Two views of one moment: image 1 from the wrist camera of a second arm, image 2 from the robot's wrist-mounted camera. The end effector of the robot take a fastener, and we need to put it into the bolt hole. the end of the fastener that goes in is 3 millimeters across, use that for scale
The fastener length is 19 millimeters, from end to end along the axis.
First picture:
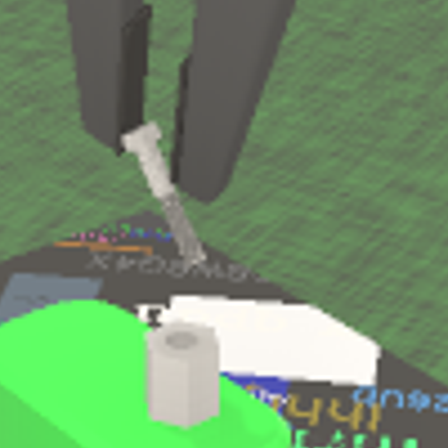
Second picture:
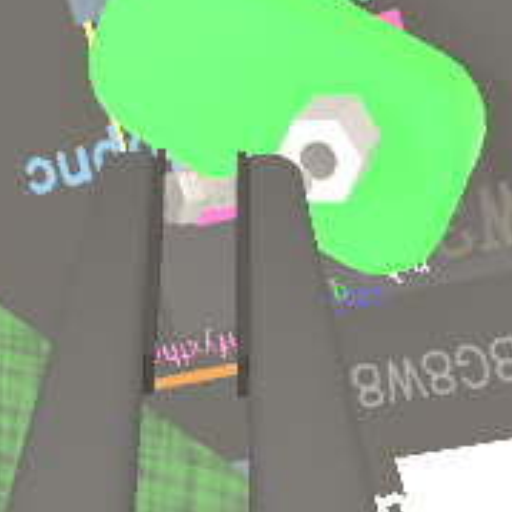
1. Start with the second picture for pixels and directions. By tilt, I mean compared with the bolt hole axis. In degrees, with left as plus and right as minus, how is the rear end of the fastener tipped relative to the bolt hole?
+32°

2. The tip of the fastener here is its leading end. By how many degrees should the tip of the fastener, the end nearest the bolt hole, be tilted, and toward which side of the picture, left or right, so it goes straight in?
32° to the left

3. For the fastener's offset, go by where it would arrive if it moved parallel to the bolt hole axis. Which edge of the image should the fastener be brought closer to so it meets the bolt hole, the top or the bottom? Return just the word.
bottom

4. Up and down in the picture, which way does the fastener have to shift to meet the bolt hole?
Down

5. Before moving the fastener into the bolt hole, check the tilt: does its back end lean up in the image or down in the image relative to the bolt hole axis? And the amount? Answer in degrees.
Up, 7 deg

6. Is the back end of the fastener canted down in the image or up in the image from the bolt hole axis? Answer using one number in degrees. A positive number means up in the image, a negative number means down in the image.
+7

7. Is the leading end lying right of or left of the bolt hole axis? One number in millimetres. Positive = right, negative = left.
+1

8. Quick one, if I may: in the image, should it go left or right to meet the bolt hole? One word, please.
left

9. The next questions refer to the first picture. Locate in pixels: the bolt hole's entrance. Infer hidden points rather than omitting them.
[182, 340]

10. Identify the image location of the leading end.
[196, 262]

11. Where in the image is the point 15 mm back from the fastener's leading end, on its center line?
[149, 156]

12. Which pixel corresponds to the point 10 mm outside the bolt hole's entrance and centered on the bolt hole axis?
[182, 274]

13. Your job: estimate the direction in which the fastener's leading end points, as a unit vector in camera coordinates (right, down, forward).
[0.41, 0.90, 0.17]

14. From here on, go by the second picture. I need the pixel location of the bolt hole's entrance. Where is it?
[318, 160]

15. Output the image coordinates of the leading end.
[304, 182]

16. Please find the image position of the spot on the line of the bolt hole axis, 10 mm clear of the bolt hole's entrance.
[296, 188]

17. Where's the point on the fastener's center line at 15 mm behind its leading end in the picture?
[200, 195]

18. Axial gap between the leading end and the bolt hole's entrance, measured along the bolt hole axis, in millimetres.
12 mm

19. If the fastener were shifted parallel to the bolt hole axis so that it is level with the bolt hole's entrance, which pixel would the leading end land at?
[329, 150]

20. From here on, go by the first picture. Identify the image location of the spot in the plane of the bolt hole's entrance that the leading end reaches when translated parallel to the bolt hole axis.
[196, 338]

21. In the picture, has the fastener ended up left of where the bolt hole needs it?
No

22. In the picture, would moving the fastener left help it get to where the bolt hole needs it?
Yes

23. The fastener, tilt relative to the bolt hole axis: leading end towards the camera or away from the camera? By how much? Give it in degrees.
Towards, 23 deg
